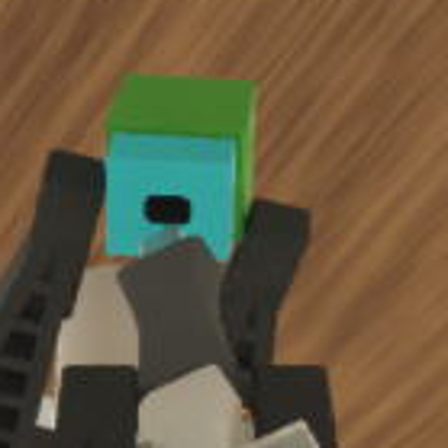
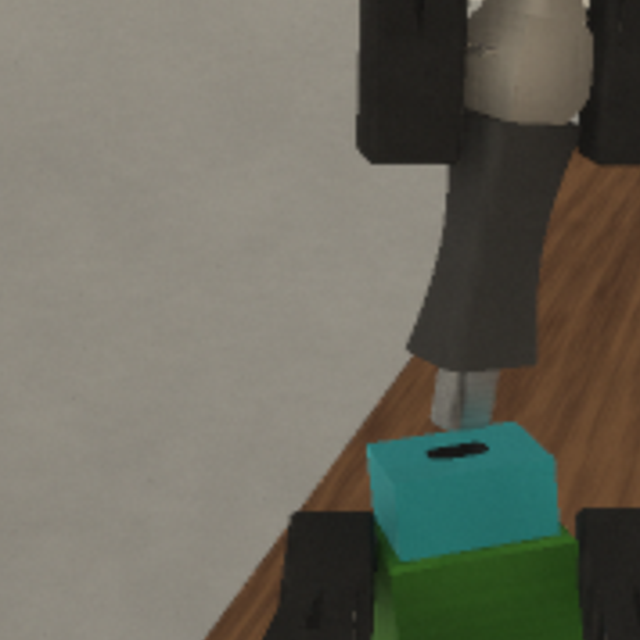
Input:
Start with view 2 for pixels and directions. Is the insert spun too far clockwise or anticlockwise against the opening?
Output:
anticlockwise

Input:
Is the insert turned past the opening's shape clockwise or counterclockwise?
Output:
counterclockwise

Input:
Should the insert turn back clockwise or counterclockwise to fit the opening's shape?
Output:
clockwise

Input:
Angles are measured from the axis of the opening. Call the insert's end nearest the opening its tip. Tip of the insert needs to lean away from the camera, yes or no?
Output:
No

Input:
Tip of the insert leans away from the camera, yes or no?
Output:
Yes

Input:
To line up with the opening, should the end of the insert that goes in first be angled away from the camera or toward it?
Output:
toward

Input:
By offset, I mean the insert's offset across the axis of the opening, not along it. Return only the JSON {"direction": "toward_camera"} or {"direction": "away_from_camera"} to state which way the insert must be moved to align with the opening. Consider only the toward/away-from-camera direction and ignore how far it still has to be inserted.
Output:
{"direction": "away_from_camera"}

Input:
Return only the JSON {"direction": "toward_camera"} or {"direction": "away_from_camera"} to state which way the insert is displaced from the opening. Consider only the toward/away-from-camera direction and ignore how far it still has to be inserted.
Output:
{"direction": "toward_camera"}

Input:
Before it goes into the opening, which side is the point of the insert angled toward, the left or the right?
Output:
It's angled toward the left.

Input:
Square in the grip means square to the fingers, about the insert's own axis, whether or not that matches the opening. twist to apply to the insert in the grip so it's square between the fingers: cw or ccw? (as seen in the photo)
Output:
cw
